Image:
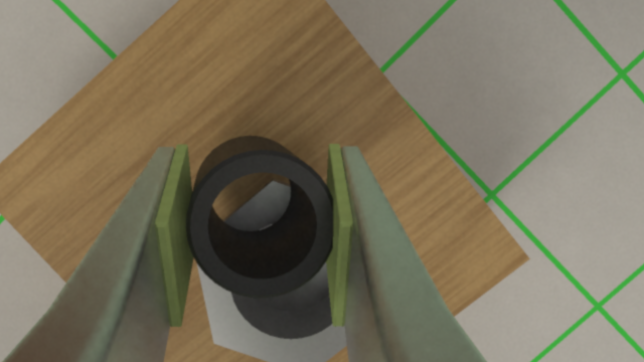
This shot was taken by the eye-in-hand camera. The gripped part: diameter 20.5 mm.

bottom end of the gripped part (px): (250, 191)
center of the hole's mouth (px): (291, 281)
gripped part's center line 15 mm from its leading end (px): (255, 206)
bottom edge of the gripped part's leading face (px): (251, 246)
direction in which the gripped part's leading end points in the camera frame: [-0.10, -0.19, 0.98]
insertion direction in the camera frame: [0.00, -0.19, 0.98]
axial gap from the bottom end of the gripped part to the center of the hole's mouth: 1.2 mm
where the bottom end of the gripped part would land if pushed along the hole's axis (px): (250, 190)
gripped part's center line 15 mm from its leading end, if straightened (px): (246, 207)
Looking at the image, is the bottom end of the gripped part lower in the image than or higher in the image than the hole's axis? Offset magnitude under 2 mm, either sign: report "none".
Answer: higher
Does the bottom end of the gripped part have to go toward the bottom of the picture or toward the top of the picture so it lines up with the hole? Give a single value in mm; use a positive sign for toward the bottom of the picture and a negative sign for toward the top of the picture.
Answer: 17.4
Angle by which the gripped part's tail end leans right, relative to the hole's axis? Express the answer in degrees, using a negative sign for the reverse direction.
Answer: 6
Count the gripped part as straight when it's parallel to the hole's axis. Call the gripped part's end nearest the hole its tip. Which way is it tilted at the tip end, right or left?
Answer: left
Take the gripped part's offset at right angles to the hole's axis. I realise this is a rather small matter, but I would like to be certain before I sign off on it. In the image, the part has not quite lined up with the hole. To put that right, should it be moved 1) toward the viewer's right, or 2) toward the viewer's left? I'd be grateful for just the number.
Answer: 1
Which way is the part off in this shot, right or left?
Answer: It's off to the left.
